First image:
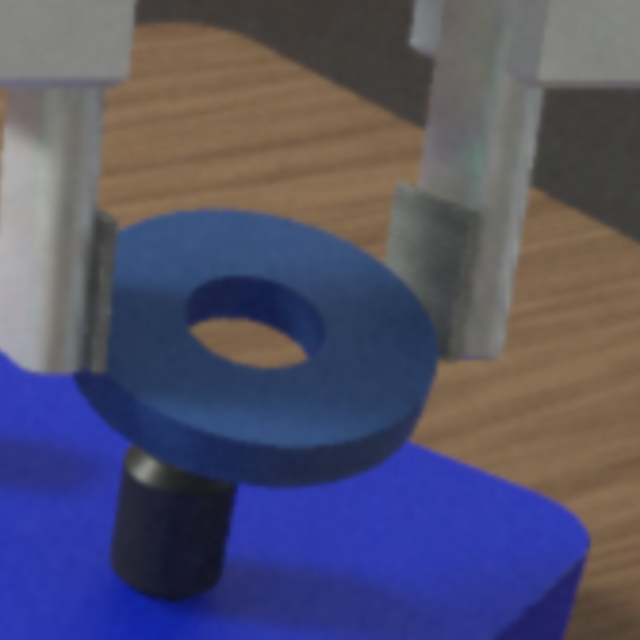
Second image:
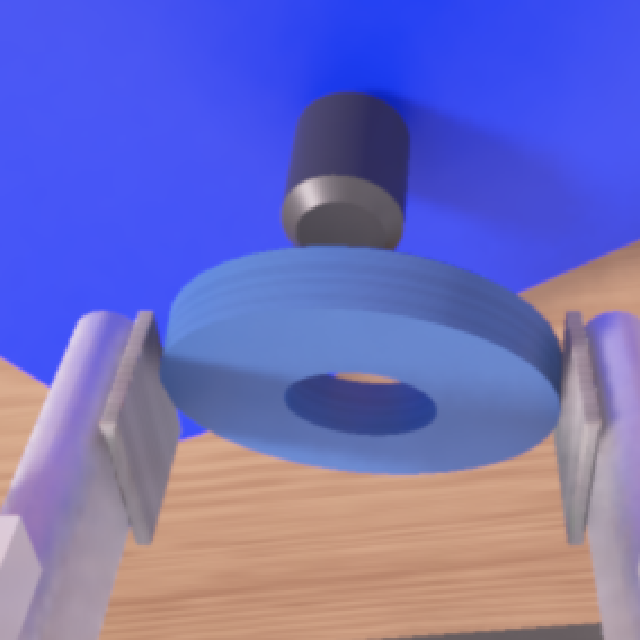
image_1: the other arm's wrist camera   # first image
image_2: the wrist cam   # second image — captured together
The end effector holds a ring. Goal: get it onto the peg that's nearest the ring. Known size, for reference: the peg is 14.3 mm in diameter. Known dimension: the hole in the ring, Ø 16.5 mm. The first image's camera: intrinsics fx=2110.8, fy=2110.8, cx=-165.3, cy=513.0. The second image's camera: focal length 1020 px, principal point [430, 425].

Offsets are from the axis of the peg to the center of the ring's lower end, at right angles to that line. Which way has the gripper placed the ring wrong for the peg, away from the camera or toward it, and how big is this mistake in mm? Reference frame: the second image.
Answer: Away from the camera, 3.4 mm.
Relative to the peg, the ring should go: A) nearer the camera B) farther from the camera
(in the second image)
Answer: A
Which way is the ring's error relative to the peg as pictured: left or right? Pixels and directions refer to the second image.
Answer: Right
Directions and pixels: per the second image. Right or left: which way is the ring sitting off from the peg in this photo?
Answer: right
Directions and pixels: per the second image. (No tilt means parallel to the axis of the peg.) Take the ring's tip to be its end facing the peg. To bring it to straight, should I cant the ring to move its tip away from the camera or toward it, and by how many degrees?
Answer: Tip away from the camera, 13°
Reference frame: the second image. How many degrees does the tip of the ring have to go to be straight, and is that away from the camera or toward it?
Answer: 13°, away from the camera
